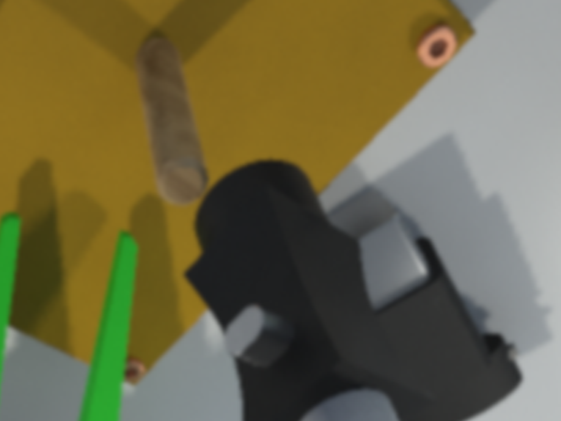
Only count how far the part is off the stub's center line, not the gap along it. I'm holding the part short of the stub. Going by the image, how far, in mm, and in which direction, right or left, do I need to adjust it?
9 mm, left
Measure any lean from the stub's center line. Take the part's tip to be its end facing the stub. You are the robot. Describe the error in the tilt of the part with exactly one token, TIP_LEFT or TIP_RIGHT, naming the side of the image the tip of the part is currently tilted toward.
TIP_LEFT
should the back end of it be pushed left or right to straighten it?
left
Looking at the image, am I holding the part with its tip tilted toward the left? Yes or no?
Yes
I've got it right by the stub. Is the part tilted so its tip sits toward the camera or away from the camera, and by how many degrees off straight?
Tip toward the camera, 8°
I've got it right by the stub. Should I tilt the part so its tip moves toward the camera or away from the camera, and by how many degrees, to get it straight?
Tip away from the camera, 8°
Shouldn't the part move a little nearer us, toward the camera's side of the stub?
Yes
